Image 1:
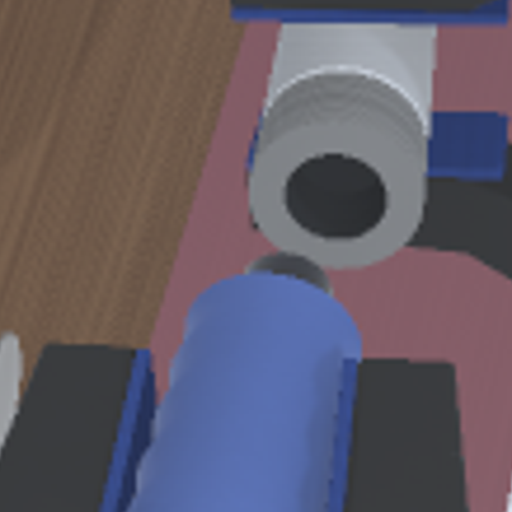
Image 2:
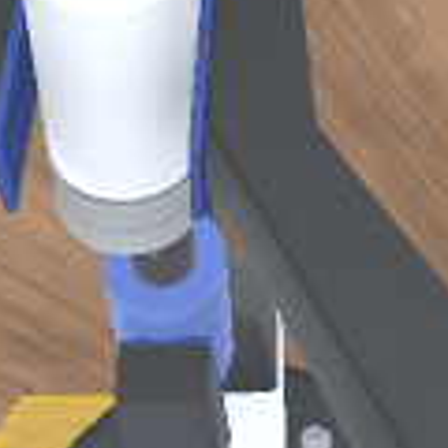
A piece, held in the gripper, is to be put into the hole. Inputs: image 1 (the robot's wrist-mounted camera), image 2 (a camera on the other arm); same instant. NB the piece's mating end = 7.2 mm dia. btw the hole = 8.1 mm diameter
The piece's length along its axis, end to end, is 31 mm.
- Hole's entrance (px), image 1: (335, 198)
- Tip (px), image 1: (287, 287)
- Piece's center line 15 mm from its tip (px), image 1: (253, 418)
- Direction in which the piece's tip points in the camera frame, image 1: [0.15, -0.70, 0.70]
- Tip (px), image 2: (158, 223)
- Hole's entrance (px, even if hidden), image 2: (131, 192)
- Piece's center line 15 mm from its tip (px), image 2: (168, 294)
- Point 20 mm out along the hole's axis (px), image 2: (141, 303)
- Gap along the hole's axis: 9 mm
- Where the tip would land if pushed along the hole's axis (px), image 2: (154, 167)
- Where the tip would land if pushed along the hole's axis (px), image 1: (299, 217)

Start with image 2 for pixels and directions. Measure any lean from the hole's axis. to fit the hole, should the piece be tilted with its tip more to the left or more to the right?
right

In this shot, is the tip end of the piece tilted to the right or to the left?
It's tilted to the left.

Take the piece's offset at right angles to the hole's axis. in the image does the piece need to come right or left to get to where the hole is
left

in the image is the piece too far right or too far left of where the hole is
too far right

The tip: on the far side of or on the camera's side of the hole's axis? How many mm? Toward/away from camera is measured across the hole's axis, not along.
3 mm to the far side

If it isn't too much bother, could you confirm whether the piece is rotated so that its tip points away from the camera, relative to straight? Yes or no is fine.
No

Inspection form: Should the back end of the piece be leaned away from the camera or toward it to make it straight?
The back end should be leaned 3° toward the camera.

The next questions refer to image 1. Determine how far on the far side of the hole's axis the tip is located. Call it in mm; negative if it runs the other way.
2

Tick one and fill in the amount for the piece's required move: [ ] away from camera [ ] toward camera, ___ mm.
Toward camera, 2 mm

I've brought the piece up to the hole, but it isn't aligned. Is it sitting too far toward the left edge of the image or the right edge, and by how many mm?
The left edge, 3 mm

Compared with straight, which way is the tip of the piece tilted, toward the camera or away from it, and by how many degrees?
Toward the camera, 2°
